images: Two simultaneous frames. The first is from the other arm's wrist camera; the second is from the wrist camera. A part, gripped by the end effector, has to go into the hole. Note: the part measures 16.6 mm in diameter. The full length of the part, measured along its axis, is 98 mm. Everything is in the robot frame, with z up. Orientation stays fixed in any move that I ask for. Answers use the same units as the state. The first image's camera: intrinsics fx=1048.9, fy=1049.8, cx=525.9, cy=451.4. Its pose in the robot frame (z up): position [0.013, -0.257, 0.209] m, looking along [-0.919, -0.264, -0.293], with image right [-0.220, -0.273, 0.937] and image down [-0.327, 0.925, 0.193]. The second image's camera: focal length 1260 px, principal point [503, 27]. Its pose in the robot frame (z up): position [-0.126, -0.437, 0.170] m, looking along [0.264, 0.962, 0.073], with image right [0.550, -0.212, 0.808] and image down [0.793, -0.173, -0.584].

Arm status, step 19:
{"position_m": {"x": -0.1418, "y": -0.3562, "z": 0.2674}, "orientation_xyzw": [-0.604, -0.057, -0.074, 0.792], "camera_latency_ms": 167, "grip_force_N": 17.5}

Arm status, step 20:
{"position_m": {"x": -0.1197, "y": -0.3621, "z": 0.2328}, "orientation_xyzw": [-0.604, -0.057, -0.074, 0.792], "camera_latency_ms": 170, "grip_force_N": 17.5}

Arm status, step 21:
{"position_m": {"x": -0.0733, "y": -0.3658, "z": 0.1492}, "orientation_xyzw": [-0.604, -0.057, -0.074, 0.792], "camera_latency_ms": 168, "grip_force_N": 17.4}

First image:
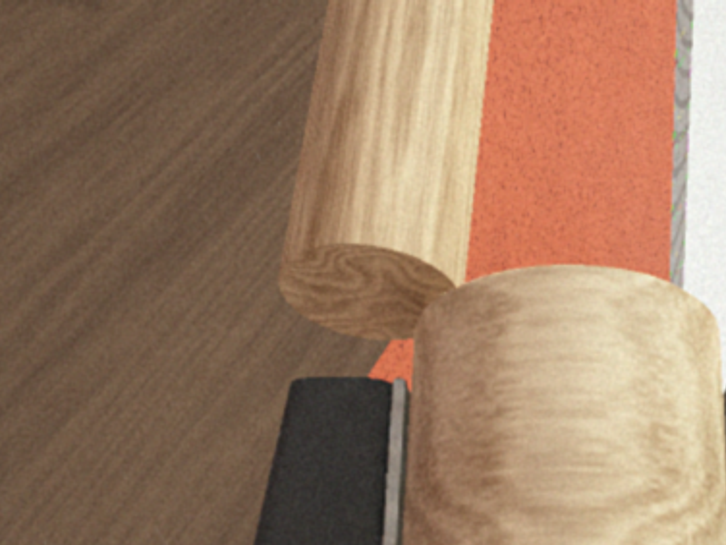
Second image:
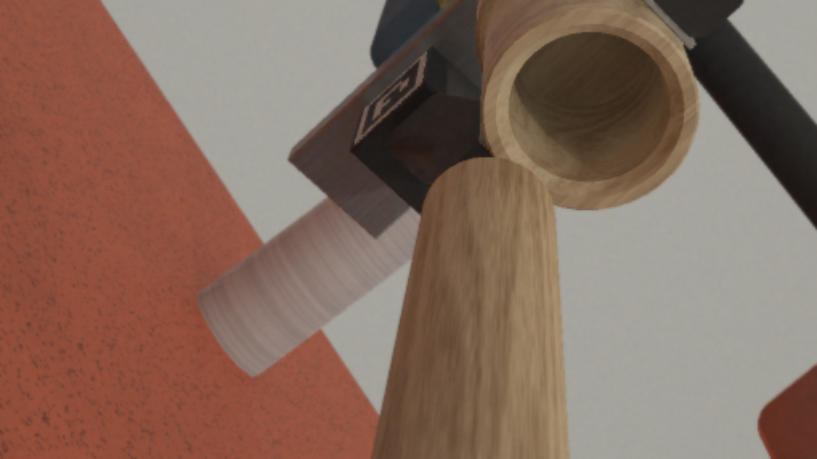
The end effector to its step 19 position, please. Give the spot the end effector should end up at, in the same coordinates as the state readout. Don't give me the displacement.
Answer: {"x": -0.1418, "y": -0.3562, "z": 0.2674}
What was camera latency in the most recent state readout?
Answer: 168 ms
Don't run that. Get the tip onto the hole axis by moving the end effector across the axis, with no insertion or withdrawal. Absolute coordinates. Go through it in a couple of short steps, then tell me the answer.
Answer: Now at {"x": -0.0733, "y": -0.3658, "z": 0.1492}
Move by {"x": -0.0037, "y": -0.0046, "z": 0.0167}
x: -0.0733 - 0.0037 = -0.0770
y: -0.3658 - 0.0046 = -0.3704
z: 0.1492 + 0.0167 = 0.1659
Answer: {"x": -0.0770, "y": -0.3704, "z": 0.1659}
